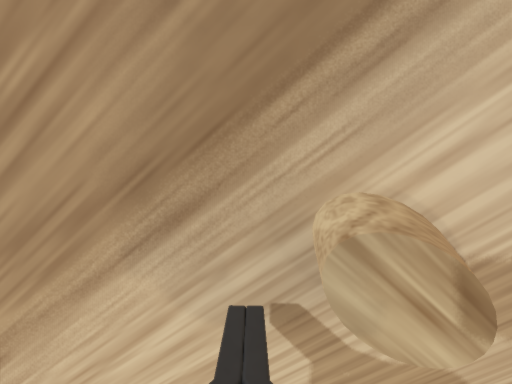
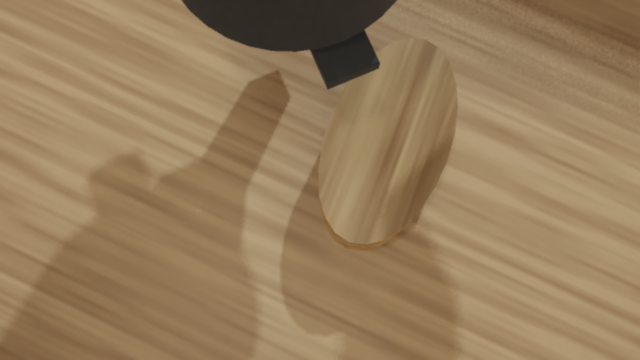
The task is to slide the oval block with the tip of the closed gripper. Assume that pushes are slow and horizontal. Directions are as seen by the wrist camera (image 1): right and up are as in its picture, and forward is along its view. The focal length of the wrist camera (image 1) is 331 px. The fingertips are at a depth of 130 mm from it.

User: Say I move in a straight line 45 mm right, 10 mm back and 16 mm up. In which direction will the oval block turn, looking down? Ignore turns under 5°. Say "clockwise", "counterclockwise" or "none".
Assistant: clockwise

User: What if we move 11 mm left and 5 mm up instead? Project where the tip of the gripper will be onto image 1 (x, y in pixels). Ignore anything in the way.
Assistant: (217, 306)

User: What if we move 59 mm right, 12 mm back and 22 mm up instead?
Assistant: (411, 268)
